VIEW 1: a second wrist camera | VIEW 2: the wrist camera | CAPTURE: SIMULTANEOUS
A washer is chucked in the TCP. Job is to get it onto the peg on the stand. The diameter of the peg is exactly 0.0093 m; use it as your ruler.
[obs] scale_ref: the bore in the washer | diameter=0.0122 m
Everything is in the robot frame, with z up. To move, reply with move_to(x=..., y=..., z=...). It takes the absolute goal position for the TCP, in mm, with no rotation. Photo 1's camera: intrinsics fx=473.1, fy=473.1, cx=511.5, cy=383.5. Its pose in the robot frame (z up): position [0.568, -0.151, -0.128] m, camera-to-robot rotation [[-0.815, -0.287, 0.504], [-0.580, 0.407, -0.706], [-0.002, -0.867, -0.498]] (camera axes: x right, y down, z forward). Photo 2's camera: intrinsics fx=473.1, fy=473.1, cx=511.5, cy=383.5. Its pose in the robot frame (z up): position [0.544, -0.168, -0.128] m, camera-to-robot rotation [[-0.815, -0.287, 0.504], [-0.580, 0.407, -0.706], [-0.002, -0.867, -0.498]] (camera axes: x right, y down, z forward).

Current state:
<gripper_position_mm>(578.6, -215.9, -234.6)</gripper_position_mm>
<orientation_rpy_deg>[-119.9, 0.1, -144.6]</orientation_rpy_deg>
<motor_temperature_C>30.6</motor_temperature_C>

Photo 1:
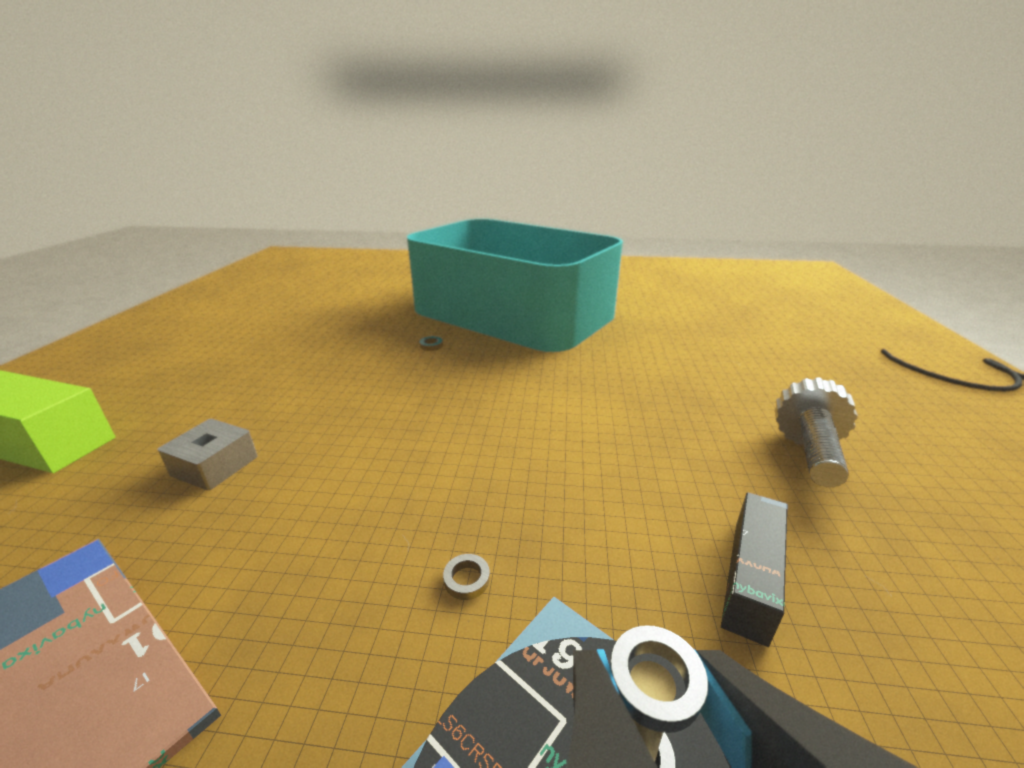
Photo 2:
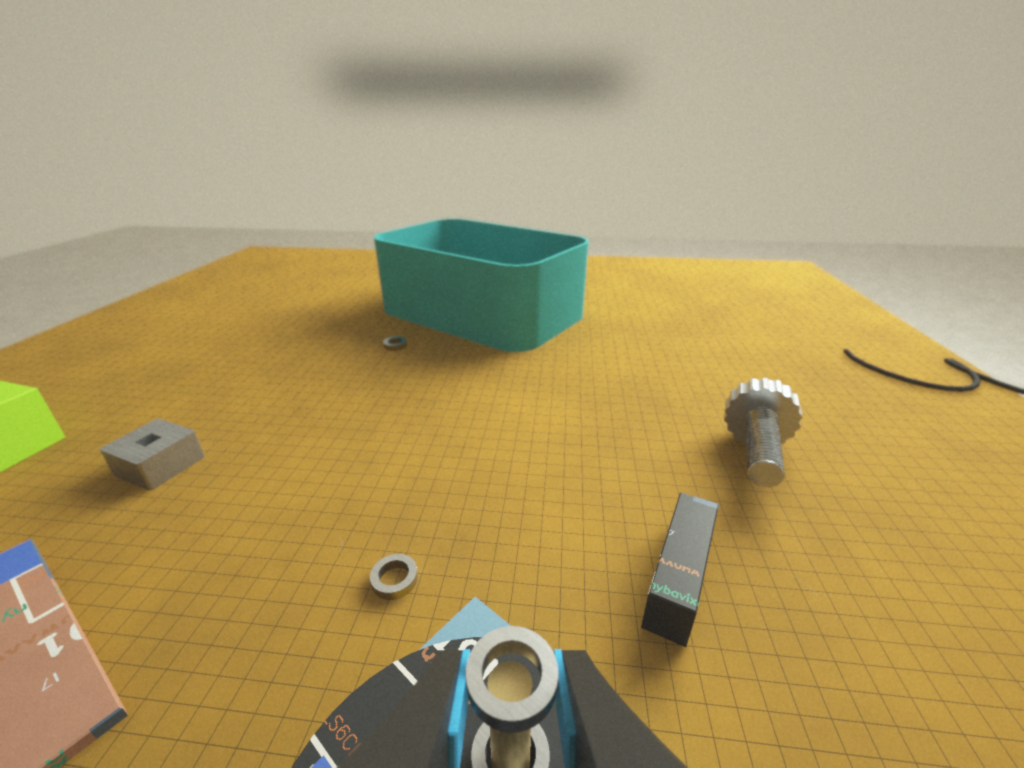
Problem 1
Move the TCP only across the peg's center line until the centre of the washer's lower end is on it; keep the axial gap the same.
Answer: move_to(x=578.9, y=-215.6, z=-234.6)

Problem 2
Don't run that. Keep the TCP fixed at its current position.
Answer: move_to(x=578.6, y=-215.9, z=-234.6)
